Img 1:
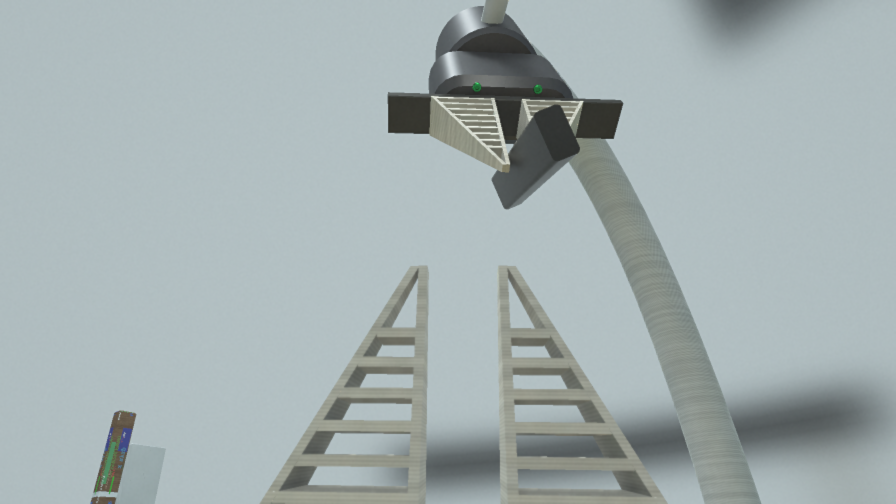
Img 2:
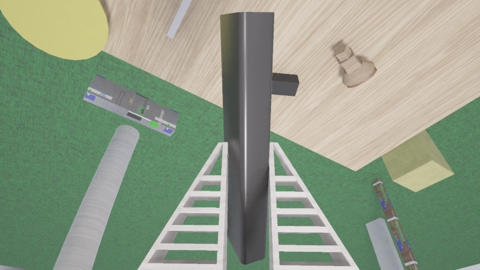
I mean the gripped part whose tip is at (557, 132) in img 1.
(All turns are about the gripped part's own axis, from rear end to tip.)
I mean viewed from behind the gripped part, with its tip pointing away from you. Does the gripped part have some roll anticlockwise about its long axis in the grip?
no

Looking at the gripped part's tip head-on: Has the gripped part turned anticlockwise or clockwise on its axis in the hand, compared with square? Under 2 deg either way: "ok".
anticlockwise
